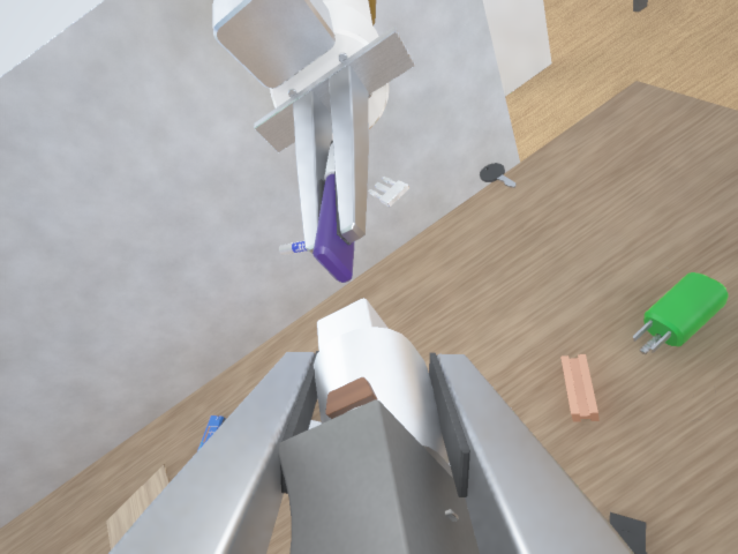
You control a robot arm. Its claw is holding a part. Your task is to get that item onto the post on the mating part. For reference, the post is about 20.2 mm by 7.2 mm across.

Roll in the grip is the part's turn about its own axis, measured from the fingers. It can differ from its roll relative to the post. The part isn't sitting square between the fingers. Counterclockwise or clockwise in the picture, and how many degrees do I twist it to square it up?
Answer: Clockwise, 28°
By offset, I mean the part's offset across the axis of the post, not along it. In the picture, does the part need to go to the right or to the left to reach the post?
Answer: It needs to go to the left.
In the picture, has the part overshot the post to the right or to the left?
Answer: It has overshot to the right.
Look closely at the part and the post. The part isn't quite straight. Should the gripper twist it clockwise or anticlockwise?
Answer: anticlockwise
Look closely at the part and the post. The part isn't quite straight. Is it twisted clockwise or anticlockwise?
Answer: clockwise
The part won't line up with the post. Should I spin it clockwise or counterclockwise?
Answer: Spin it 5° counterclockwise.
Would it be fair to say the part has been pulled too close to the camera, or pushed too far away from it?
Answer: pulled
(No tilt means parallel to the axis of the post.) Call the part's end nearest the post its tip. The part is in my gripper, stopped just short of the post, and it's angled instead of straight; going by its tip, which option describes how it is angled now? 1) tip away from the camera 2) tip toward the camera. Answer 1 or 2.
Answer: 1
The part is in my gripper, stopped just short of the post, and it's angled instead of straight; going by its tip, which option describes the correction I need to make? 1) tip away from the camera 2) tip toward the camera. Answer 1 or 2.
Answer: 2
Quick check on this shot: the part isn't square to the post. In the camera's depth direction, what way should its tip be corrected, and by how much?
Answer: Toward the camera, 7°
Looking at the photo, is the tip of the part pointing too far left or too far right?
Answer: It's pointing too far left.
